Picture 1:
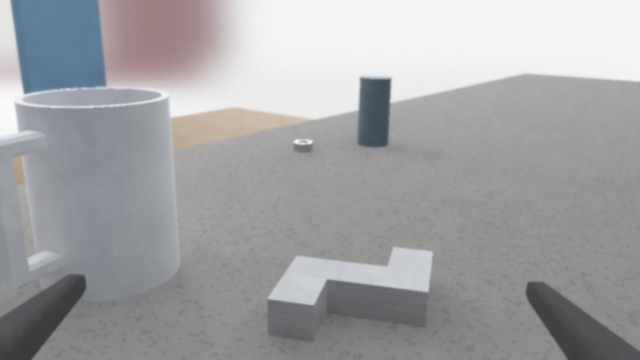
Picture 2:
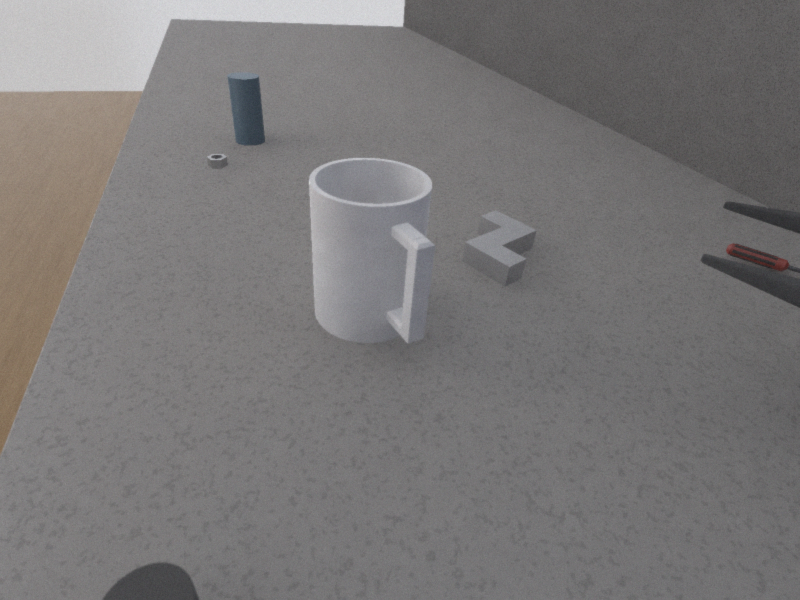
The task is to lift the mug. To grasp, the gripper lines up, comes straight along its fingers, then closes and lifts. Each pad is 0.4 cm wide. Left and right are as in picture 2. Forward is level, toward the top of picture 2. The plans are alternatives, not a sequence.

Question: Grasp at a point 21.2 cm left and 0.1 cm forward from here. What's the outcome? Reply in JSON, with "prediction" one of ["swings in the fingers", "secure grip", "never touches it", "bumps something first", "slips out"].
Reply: {"prediction": "secure grip"}

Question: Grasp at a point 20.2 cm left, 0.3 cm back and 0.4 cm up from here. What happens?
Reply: It slips out of the fingers as they lift.

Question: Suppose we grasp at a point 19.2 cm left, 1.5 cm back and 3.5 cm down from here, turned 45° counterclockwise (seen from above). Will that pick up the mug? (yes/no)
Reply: no

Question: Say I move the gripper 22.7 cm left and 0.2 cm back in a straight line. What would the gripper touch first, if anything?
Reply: The mug

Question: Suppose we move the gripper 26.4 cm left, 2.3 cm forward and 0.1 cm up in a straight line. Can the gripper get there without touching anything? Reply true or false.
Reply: false
